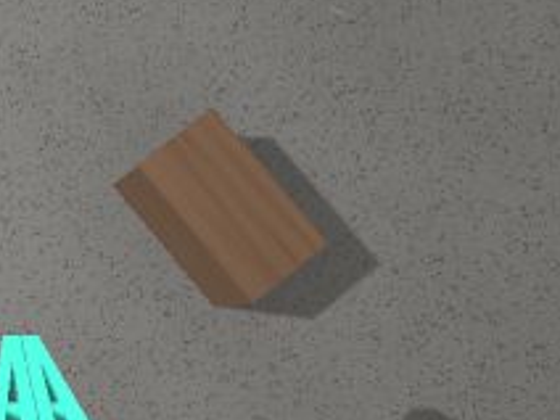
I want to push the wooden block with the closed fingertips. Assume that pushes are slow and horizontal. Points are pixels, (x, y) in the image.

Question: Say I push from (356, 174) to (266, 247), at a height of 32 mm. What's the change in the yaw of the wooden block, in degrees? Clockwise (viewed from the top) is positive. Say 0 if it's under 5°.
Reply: 34
